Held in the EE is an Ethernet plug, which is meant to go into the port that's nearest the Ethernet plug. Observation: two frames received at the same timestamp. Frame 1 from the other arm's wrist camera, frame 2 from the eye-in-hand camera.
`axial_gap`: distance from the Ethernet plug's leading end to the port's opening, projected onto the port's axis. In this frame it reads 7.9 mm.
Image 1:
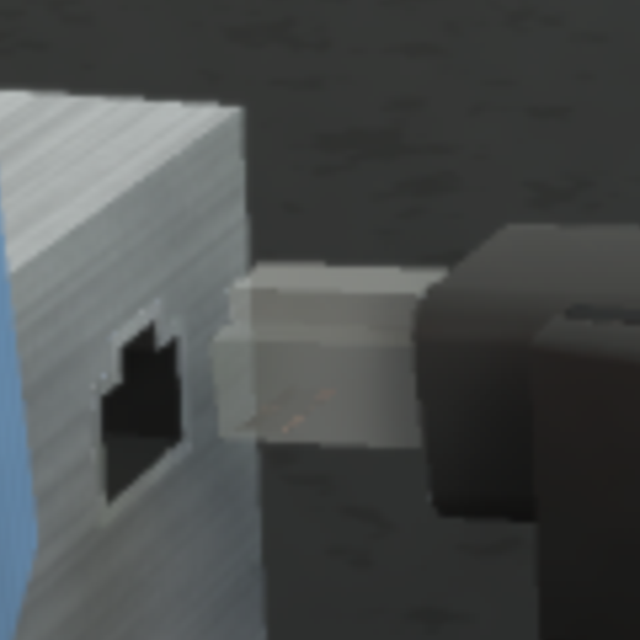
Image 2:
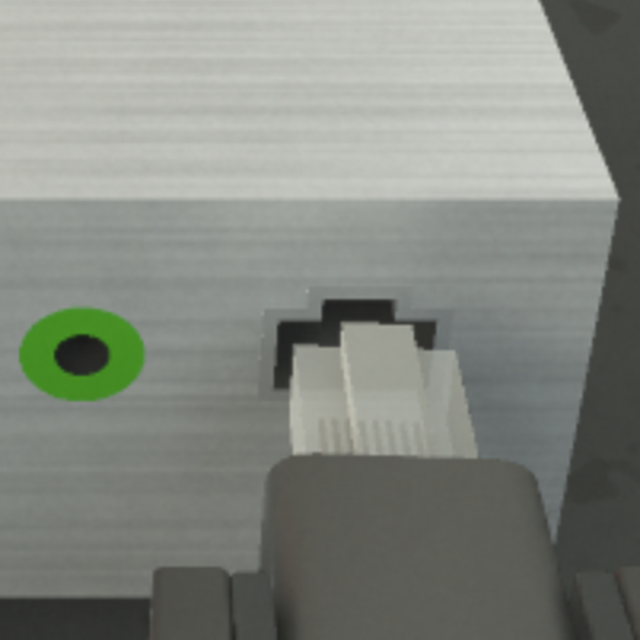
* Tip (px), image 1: (251, 358)
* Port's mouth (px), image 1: (141, 419)
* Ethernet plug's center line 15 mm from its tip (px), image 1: (470, 367)
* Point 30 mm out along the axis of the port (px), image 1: (587, 461)
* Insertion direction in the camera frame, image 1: [-0.95, -0.05, 0.30]
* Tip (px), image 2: (371, 381)
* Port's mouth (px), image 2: (354, 355)
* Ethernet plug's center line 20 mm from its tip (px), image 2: (403, 592)
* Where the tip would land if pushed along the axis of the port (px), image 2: (356, 307)
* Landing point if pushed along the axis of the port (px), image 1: (136, 347)
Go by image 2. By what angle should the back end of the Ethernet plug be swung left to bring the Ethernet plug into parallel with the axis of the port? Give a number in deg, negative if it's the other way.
-1.8
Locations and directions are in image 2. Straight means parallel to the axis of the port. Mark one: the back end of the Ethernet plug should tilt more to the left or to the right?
right
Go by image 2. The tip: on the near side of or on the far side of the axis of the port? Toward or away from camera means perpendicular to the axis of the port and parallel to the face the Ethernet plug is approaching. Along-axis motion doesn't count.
Near side
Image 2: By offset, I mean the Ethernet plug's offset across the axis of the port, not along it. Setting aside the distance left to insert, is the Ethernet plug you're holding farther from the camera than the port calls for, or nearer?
Nearer
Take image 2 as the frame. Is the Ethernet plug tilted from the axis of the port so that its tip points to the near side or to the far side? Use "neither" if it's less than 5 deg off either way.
neither
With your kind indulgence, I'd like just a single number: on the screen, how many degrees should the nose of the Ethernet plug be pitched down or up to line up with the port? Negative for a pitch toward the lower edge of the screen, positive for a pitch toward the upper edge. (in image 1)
+2.2°
